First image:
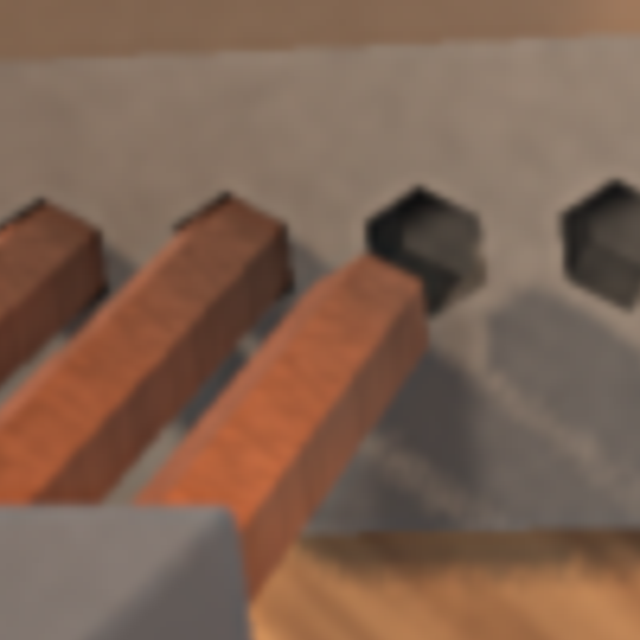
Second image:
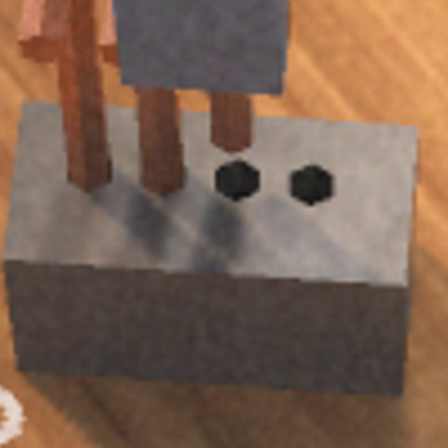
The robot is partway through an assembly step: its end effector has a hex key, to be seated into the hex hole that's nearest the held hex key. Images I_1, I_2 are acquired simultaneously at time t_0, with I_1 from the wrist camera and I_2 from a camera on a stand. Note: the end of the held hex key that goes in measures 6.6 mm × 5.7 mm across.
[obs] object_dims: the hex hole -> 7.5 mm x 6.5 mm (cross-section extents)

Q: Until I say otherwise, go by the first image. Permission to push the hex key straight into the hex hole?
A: Yes. It's lined up and straight, so guide it straight in.
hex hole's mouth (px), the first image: (425, 252)
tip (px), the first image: (373, 312)
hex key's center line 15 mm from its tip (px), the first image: (298, 410)
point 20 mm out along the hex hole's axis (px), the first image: (335, 371)
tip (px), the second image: (232, 137)
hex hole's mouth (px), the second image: (237, 180)
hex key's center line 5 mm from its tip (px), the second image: (231, 117)
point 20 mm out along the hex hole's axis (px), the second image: (233, 99)
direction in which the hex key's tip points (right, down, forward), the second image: [0.00, 0.39, 0.92]
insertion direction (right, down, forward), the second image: [0.00, 0.39, 0.92]
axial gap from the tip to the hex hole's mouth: 10.6 mm
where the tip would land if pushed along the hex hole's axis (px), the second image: (234, 180)
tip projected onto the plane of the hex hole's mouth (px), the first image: (418, 252)
